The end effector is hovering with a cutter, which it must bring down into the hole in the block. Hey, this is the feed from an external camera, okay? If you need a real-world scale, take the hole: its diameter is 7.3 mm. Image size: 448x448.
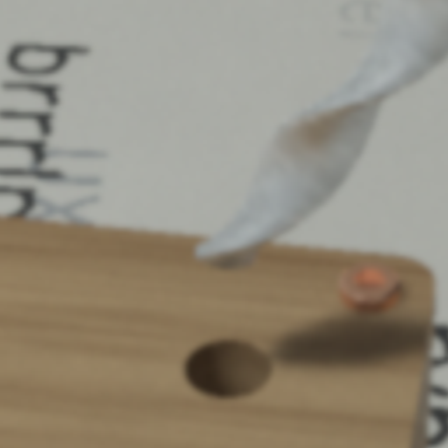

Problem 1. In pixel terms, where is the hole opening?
(227, 369)
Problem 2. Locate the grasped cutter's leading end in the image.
(226, 254)
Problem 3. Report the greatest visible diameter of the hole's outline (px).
89
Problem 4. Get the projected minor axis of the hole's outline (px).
59
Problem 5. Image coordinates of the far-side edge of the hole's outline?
(227, 339)
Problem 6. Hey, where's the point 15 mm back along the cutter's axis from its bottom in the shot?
(331, 128)
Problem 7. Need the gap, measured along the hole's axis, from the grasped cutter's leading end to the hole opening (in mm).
12.1
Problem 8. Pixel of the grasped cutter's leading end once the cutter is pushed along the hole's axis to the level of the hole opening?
(227, 369)
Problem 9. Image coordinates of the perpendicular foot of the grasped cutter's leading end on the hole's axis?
(227, 254)
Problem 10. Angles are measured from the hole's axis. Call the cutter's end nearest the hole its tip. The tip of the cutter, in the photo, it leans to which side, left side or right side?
left
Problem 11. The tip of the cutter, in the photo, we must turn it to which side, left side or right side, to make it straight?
right
